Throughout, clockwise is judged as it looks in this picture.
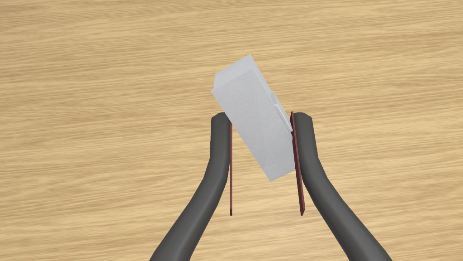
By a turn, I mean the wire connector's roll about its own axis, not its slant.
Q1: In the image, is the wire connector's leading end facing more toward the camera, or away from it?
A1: away
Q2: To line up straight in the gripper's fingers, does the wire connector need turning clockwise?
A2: yes
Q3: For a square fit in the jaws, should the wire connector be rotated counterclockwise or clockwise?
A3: clockwise
